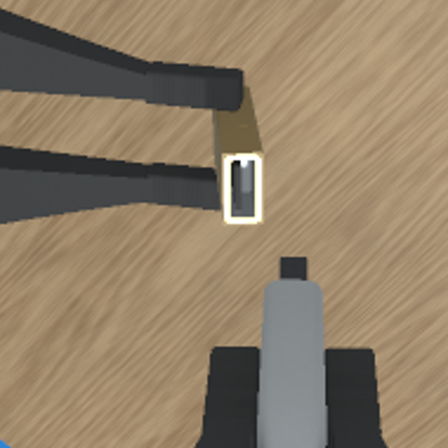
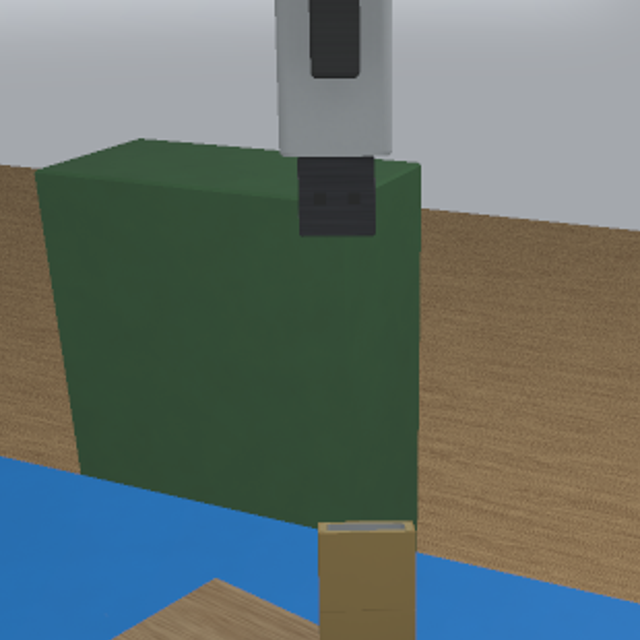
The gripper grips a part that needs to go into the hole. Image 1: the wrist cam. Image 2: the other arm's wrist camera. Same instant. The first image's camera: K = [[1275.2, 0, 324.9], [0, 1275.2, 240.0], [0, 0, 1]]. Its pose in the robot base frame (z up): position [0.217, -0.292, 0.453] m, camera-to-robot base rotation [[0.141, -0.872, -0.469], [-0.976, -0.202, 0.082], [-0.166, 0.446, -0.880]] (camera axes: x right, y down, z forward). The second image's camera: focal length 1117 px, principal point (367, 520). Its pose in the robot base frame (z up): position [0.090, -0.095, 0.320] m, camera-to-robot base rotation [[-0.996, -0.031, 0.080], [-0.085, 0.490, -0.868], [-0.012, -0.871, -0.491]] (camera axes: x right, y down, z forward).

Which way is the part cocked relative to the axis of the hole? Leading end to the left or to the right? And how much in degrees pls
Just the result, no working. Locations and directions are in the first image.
Right, 6°
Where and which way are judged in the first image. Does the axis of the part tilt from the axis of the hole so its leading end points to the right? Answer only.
Yes
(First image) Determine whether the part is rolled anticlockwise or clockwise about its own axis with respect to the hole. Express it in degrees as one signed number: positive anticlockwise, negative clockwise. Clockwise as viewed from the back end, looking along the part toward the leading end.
0
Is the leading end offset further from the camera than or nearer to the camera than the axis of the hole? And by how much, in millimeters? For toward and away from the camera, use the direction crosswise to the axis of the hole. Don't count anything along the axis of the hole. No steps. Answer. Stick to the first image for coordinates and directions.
Nearer, 3.1 mm
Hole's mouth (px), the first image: (243, 189)
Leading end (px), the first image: (293, 288)
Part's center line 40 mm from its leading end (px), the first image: (291, 433)
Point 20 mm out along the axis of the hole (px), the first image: (250, 236)
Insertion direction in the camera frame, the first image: [-0.13, -0.47, 0.88]
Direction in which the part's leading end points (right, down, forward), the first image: [-0.02, -0.47, 0.88]
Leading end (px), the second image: (337, 235)
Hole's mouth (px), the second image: (366, 526)
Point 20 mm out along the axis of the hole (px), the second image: (365, 405)
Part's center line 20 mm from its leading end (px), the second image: (335, 101)
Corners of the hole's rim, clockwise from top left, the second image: (327, 524), (403, 522), (405, 529), (327, 531)
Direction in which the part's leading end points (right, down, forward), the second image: [0.01, 0.95, 0.32]
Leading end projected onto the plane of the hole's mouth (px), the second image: (341, 520)
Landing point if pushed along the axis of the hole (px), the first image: (268, 170)
